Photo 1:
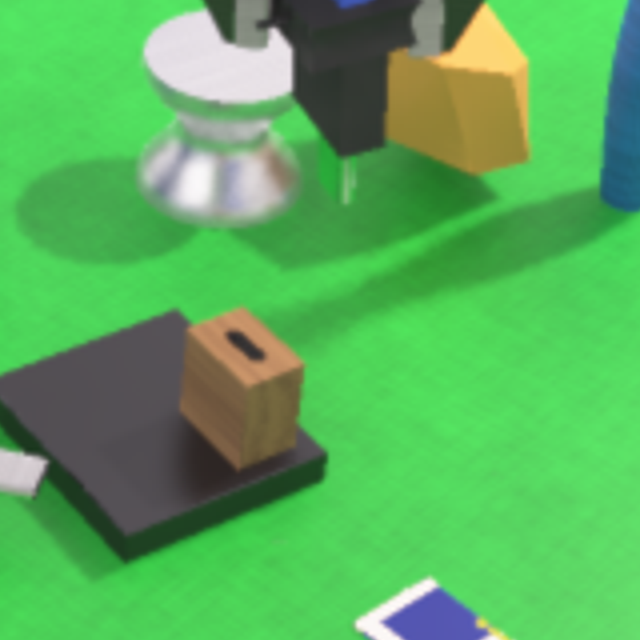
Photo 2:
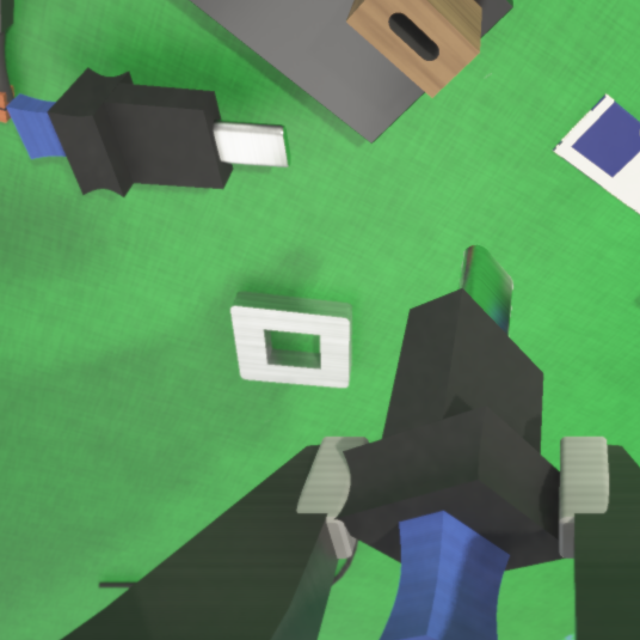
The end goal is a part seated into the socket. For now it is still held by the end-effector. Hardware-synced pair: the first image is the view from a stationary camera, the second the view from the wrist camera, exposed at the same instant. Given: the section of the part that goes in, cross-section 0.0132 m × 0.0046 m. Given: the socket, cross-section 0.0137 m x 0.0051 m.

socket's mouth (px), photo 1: [245, 345]
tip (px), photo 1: [335, 188]
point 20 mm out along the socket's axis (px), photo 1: [252, 280]
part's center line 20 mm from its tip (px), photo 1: [337, 114]
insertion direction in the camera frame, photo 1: [-0.01, 0.76, 0.65]
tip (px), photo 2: [489, 267]
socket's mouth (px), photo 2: [414, 37]
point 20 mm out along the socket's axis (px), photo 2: [406, 77]
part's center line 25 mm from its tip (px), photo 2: [476, 374]
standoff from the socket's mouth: 62 mm
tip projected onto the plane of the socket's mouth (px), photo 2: [491, 105]
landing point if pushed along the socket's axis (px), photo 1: [308, 401]
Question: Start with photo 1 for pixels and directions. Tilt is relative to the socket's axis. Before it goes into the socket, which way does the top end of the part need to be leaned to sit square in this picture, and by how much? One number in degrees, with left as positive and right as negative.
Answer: -5°
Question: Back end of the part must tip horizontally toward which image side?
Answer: Right
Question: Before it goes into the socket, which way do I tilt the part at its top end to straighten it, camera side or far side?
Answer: Far side
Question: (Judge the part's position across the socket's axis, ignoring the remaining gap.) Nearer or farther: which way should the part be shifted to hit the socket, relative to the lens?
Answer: Farther
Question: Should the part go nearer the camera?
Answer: No
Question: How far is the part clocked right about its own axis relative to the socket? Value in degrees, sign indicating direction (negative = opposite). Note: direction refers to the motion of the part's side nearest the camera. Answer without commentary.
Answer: -12
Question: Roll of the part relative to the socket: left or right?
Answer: left
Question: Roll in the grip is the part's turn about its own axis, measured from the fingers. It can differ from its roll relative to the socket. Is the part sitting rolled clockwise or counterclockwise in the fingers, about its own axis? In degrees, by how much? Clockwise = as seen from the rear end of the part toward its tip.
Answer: 29 deg counterclockwise
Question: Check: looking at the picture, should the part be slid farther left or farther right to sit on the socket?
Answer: Farther left
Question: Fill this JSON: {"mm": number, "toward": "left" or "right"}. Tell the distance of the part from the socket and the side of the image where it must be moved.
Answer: {"mm": 16, "toward": "left"}
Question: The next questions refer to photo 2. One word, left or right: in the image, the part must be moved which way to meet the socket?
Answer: left
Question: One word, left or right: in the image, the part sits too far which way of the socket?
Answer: right
